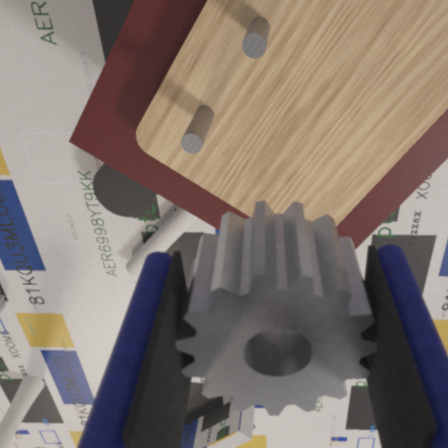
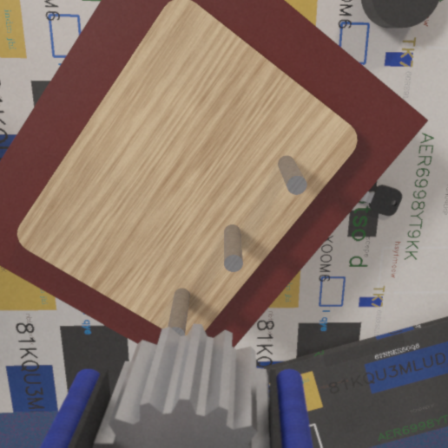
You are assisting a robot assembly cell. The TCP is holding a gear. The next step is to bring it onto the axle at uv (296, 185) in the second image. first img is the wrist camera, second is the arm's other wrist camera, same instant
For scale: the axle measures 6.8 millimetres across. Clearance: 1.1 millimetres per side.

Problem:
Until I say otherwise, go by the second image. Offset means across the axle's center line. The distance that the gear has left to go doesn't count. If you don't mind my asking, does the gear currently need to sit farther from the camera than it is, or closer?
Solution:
closer
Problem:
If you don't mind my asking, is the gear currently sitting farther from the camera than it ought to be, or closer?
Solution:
farther
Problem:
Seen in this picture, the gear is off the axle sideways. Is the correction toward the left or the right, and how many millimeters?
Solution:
Toward the right, 31.4 mm
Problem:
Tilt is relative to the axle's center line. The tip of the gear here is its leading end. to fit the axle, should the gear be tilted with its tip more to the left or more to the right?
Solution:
left
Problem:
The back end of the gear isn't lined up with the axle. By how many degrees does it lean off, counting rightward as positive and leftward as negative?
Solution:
-3°
